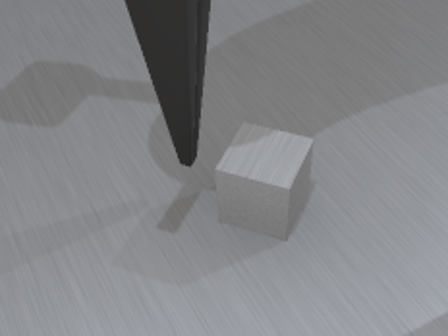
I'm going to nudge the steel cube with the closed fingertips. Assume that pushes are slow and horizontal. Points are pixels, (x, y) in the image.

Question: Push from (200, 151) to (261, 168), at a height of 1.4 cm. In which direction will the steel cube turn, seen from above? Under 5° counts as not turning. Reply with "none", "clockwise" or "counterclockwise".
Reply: clockwise

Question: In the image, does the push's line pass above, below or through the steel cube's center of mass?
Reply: Above it

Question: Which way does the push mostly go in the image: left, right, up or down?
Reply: right
